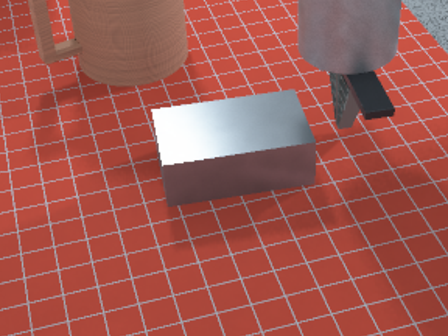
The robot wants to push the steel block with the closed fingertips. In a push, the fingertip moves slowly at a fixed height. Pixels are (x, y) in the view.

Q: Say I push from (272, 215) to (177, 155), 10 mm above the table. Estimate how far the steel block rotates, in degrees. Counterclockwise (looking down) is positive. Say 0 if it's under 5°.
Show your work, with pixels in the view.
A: In the view, it goes mostly left.
The center of mass is at (232, 146). Projected to the push's height, it's at (233, 154).
The push's line passes below the center of mass.
Pushing left, below the center of mass, turns it clockwise.
Answer: -39
